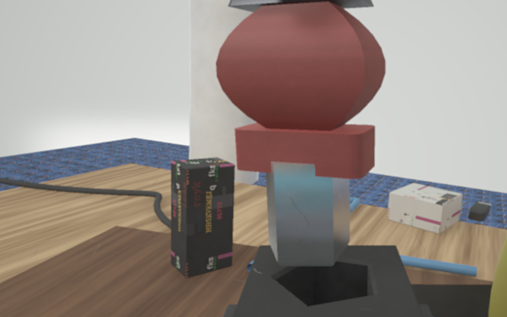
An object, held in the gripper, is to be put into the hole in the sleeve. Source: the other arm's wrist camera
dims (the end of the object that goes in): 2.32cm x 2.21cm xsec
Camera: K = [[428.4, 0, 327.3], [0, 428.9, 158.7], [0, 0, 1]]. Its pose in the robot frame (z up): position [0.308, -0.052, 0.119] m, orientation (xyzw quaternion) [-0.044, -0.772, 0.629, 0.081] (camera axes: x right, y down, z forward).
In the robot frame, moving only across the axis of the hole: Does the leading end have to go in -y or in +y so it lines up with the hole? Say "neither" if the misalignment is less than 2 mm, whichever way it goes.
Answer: +y
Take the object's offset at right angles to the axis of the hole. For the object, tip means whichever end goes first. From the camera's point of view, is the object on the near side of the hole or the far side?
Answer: The far side.
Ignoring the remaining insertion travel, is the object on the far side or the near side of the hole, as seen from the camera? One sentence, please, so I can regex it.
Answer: It is on the far side.
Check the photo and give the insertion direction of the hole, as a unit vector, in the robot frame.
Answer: [-0.07, 0.00, -1.00]
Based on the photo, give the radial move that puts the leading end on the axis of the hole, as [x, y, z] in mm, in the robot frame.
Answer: [-4.4, 6.0, 0.3]
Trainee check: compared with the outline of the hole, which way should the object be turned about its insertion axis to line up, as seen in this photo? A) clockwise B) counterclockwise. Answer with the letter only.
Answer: B
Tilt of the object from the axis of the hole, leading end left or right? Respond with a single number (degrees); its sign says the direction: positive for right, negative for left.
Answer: 1
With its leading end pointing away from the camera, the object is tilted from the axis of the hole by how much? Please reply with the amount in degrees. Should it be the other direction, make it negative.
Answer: 0
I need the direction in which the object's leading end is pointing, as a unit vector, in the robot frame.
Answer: [-0.09, 0.00, -1.00]
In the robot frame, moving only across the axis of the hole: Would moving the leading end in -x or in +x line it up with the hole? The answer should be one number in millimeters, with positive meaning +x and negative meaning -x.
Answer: -4.4
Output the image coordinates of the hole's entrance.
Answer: (327, 276)
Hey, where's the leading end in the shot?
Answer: (308, 250)
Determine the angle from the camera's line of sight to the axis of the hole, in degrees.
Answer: 63
